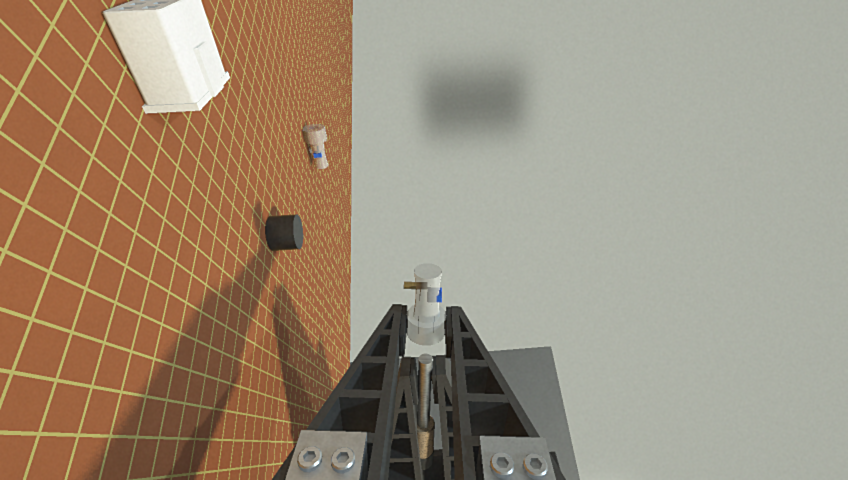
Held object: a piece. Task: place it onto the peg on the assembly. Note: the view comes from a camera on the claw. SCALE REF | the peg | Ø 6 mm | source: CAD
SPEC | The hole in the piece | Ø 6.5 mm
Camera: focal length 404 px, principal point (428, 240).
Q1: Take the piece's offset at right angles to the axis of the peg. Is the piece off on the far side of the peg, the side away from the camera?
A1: Yes
